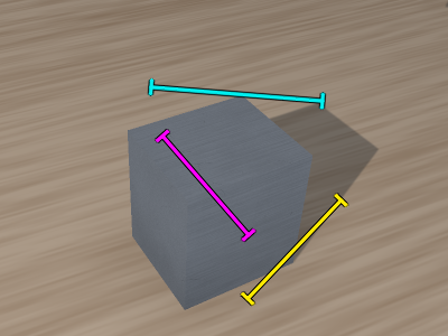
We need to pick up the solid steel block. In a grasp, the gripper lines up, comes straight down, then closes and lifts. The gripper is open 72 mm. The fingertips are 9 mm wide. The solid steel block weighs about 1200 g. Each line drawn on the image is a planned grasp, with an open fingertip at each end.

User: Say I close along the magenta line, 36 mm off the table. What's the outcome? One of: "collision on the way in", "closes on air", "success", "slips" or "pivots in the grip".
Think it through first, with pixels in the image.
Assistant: Open fingertips: (162, 135) and (248, 235)
Way in: clear.
The fingers overlap it by 24 mm from their tips.
Width at the pads: 48 mm
Once gripped, the pads press on it head-on.
Weight: about 1200 g
Center of mass: (214, 199), 3 mm horizontally from the middle of where it's gripped
The pads can hold that.
Answer: success
